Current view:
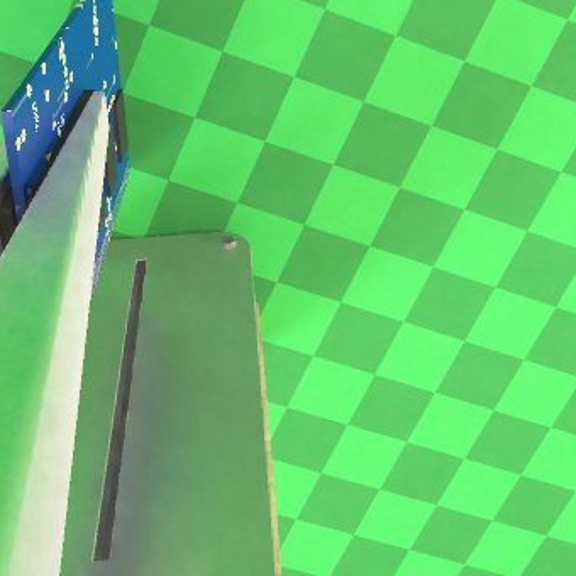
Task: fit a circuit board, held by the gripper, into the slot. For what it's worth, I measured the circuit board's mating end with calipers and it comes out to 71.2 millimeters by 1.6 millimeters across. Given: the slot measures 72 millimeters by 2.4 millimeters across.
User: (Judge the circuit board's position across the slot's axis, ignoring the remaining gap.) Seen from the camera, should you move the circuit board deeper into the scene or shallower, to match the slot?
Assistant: Shallower
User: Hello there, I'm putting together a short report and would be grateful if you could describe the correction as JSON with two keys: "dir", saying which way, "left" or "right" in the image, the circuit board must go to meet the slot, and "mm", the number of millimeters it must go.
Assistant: {"dir": "right", "mm": 3}
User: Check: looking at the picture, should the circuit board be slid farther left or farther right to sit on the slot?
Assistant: Farther right
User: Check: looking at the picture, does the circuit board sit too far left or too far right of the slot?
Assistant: Too far left
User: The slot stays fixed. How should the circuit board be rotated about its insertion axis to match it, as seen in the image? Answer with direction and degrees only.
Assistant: counterclockwise 4 degrees
